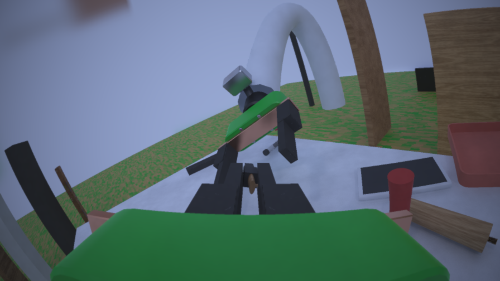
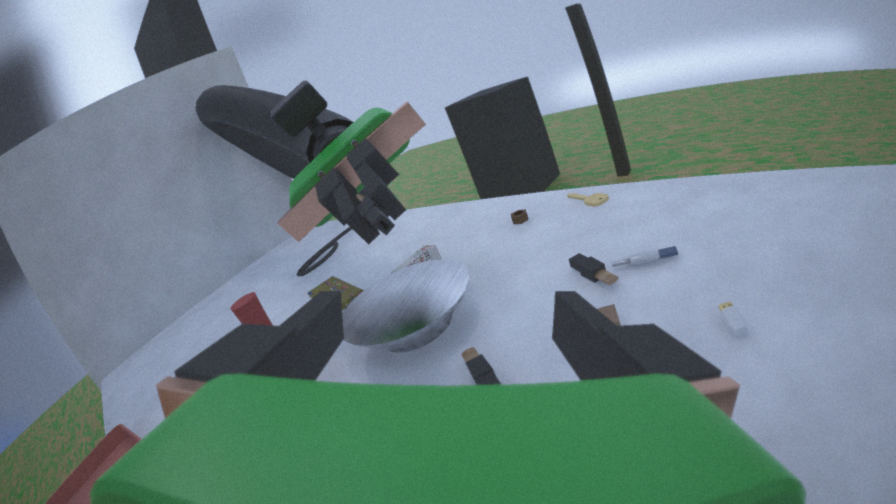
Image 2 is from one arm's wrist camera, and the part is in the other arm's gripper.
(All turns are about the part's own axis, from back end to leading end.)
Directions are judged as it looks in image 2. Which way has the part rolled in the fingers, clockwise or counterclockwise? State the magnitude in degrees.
7 degrees counterclockwise
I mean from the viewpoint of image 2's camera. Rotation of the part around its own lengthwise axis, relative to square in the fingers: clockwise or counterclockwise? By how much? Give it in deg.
7 degrees counterclockwise
